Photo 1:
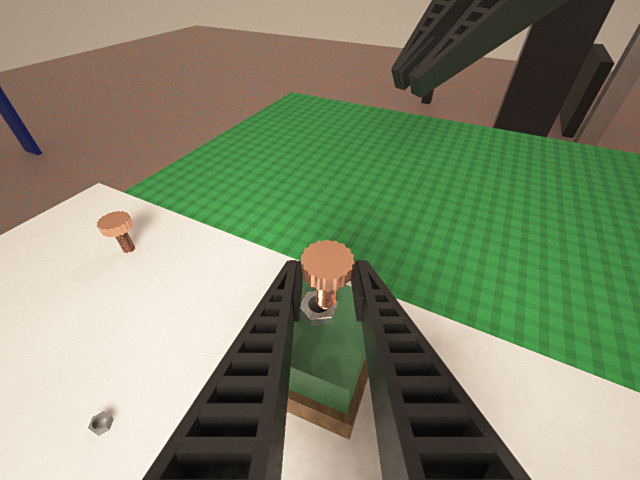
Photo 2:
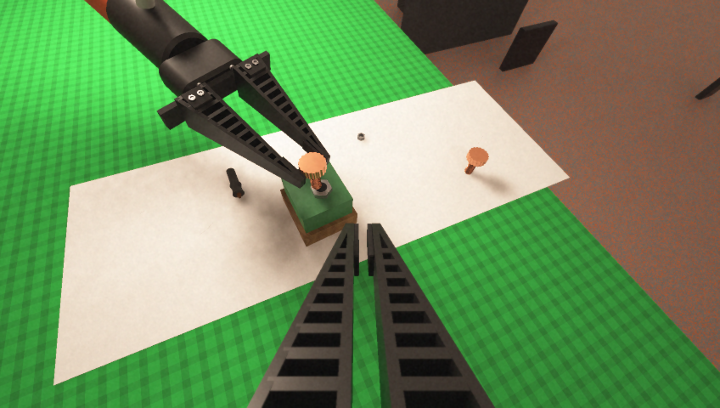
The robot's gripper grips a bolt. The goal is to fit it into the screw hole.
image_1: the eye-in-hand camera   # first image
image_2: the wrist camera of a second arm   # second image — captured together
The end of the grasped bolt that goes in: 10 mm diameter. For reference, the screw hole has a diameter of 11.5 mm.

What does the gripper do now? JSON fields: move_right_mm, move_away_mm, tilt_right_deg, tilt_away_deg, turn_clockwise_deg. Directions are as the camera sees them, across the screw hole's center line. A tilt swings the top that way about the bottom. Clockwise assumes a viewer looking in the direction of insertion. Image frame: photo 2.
{"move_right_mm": 4.1, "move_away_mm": 0.9, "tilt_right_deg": 2, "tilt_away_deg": -2, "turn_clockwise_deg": 0}
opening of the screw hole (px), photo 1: (318, 303)
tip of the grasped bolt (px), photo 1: (325, 301)
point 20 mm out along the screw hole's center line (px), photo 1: (318, 279)
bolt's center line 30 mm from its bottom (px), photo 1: (327, 263)
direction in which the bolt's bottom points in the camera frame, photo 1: [-0.01, 0.71, 0.71]
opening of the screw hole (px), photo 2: (321, 187)
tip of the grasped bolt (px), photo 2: (316, 185)
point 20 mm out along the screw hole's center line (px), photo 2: (319, 174)
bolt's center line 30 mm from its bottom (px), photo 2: (312, 164)
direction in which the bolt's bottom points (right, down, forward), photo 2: [-0.01, 0.53, 0.85]
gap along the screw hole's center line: 5.0 mm
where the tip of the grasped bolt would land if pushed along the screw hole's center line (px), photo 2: (316, 188)
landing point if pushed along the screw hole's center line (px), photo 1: (325, 307)
